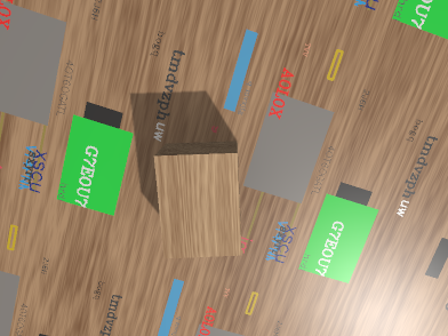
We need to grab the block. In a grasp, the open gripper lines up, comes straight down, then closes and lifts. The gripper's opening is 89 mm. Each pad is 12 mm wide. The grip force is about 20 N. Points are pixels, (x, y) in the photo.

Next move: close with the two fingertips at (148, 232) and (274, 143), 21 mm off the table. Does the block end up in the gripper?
Yes.
